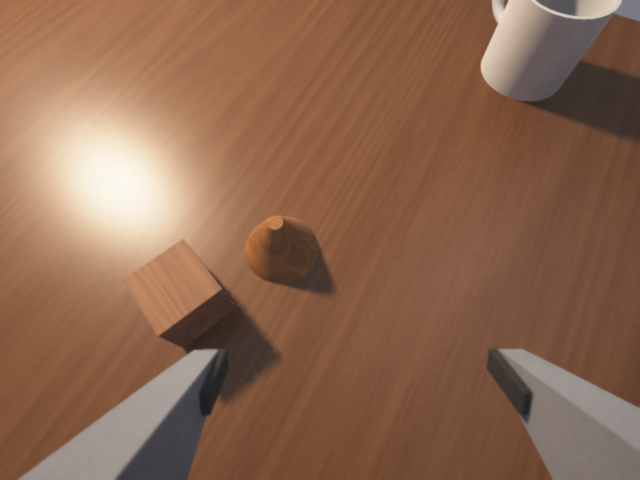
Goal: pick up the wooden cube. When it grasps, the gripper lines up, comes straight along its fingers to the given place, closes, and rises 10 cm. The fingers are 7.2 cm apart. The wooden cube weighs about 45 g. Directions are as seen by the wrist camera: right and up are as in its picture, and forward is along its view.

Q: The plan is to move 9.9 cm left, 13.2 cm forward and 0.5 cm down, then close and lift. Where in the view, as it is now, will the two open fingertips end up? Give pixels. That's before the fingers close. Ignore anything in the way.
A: (122, 300) and (236, 299)

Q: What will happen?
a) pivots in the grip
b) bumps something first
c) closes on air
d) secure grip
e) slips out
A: d

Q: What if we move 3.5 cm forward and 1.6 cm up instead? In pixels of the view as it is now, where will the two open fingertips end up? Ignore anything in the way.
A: (251, 285) and (445, 285)

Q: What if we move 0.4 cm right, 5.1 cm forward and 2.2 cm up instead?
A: (267, 265) and (441, 265)

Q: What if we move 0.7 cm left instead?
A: (202, 358) and (461, 357)

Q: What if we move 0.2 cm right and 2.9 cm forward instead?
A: (254, 333) and (457, 332)

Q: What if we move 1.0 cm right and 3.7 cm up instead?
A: (262, 225) and (521, 224)
